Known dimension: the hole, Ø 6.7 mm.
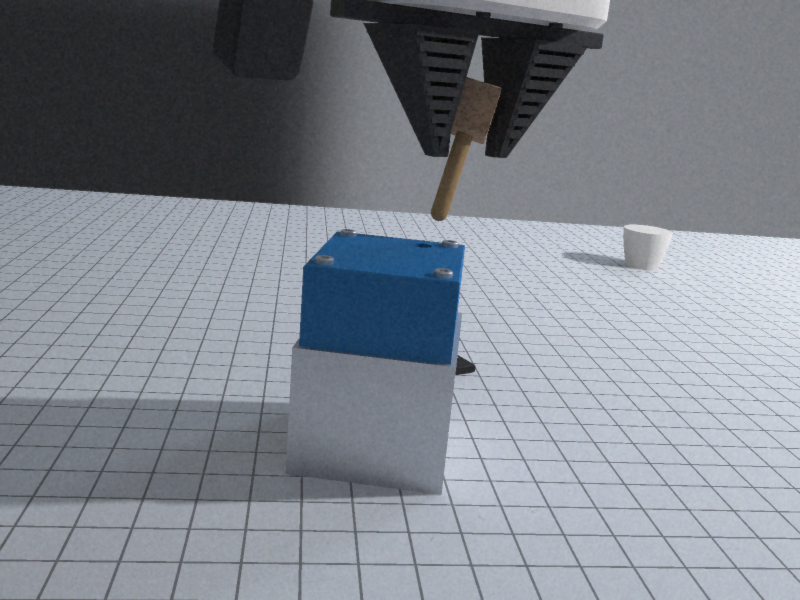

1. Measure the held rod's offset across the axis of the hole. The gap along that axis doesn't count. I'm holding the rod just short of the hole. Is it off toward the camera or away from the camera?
It's off away from the camera.

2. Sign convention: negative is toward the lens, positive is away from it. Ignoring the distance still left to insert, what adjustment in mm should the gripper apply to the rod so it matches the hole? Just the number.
-13.1

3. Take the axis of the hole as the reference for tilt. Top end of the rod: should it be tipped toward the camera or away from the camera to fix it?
toward

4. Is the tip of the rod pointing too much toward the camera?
Yes

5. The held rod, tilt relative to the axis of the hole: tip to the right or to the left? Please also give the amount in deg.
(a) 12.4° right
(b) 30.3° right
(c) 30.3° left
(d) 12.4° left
d

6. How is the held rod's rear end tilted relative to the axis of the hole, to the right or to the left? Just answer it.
right

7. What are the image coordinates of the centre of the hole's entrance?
(422, 245)

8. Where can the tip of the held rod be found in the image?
(436, 220)

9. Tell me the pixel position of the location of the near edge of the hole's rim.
(422, 247)

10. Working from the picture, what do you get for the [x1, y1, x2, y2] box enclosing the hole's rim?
[413, 243, 431, 247]

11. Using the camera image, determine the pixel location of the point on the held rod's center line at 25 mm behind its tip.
(457, 157)

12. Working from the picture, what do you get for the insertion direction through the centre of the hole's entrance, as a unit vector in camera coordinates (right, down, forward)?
[-0.09, 0.96, 0.28]

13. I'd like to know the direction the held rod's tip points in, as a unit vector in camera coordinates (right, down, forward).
[-0.31, 0.95, 0.01]

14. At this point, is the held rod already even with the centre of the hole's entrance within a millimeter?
no

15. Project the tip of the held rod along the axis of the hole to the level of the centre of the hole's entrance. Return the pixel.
(434, 239)

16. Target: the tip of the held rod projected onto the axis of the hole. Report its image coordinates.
(424, 226)
